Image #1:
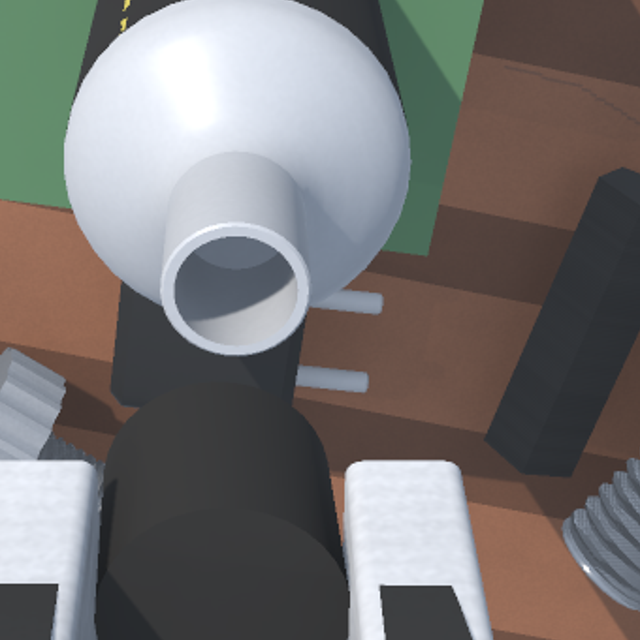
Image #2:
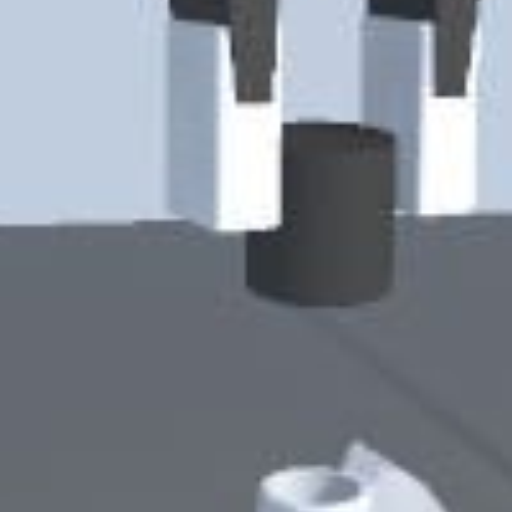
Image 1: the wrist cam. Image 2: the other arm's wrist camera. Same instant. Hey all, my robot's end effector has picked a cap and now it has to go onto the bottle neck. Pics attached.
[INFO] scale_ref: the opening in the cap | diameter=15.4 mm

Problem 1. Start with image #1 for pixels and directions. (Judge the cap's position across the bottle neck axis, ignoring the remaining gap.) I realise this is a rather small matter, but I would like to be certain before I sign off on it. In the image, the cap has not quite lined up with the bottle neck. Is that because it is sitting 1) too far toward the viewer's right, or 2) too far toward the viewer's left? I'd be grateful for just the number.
2

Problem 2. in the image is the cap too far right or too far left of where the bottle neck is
too far left

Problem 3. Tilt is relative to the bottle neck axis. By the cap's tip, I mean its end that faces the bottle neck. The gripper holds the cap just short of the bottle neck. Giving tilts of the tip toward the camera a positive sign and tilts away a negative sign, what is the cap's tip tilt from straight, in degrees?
-3°

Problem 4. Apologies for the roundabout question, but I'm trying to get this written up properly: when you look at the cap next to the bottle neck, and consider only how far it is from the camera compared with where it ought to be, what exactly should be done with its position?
Move it closer to the camera

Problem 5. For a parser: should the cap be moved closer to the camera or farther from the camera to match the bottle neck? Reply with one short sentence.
It should be moved closer to the camera.

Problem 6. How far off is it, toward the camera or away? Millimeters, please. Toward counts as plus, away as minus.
-4.4 mm

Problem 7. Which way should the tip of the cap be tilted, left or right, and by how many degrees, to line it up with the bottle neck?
Right, 2 degrees

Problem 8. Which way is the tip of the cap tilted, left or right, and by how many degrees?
Left, 2 degrees

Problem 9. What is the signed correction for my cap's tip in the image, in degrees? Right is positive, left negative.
2°
